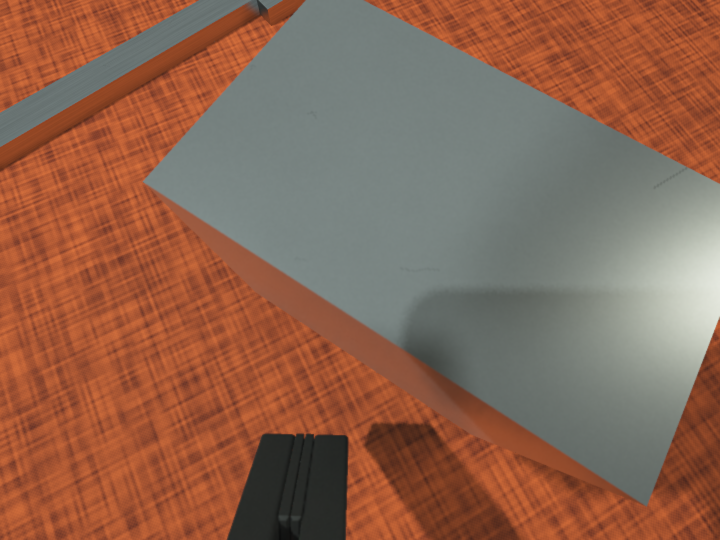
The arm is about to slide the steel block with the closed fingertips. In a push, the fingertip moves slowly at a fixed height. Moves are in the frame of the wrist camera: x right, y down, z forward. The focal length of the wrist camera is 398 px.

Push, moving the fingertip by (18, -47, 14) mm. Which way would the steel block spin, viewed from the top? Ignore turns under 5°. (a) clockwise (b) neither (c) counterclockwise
a
